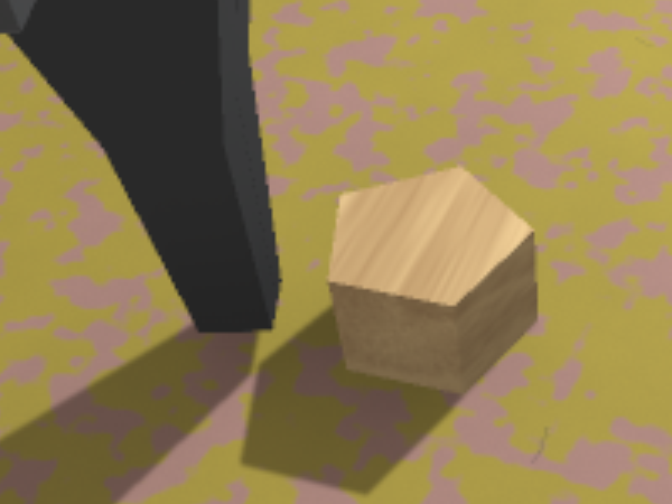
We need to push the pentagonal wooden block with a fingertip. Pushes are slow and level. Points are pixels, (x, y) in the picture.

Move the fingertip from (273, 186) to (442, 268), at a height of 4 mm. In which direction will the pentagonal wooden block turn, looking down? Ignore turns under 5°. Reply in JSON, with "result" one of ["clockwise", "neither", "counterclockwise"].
{"result": "clockwise"}
